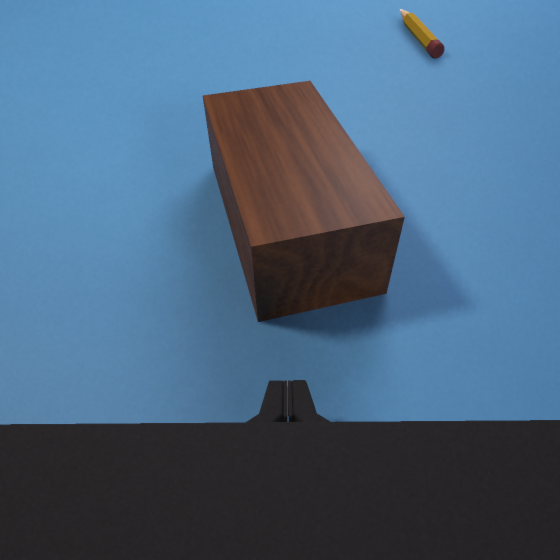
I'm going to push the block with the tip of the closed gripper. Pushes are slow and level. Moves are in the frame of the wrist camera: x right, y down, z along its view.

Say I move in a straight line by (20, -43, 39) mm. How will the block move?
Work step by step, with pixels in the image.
The push goes from (287, 400) to (336, 265).
In the image, it goes mostly up.
The center of mass is at (287, 186). Projected to the push's height, it's at (287, 200).
The push's line passes right of the center of mass.
Pushing up, right of the center of mass, turns it counterclockwise.
Answer: It slides, and turns counterclockwise by about 5° (seen from above).

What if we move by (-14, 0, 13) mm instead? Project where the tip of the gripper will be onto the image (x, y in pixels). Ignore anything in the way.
(247, 390)
